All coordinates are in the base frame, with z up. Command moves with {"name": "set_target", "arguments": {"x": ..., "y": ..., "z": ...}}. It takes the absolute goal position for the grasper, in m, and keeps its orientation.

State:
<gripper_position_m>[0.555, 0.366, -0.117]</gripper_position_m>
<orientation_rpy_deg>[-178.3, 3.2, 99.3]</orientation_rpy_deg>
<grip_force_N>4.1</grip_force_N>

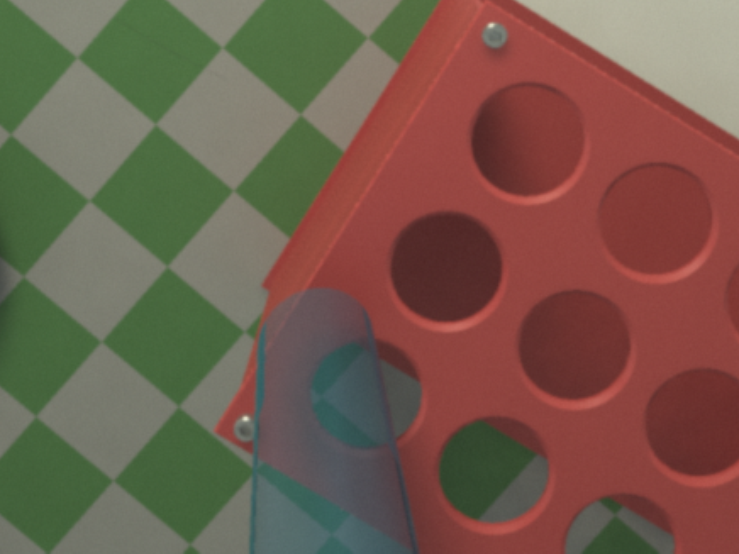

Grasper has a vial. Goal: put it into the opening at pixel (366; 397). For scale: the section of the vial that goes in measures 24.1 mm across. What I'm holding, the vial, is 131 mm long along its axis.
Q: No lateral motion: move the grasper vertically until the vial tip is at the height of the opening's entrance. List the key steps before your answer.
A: Now at [0.555, 0.366, -0.117]
Move by [0.000, 0.000, -0.008]
x: 0.555 + 0.000 = 0.555
y: 0.366 + 0.000 = 0.366
z: -0.117 - 0.008 = -0.125
Final answer: {"name": "set_target", "arguments": {"x": 0.555, "y": 0.366, "z": -0.125}}
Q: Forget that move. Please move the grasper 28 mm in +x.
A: {"name": "set_target", "arguments": {"x": 0.583, "y": 0.366, "z": -0.117}}
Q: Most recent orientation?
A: [-178.3, 3.2, 99.3]
